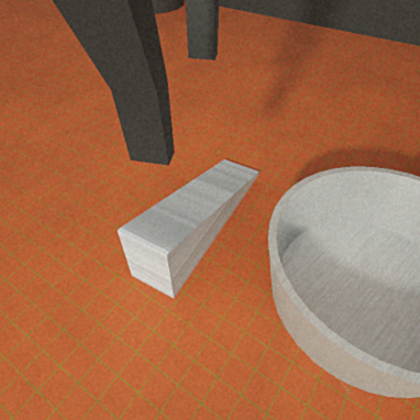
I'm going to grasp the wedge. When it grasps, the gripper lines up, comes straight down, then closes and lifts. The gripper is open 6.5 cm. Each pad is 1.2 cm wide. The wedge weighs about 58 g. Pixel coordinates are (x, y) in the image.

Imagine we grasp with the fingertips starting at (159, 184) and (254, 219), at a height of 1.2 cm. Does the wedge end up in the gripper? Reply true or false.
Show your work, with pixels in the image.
Way in: clear.
The fingers overlap it by 1.0 cm from their tips.
Width at the pads: 2.7 cm
Once gripped, the pads press on it head-on.
Weight: about 58 g
Center of mass: (189, 221), 1.9 cm horizontally from the middle of where it's gripped
The pads can hold that.
Answer: true
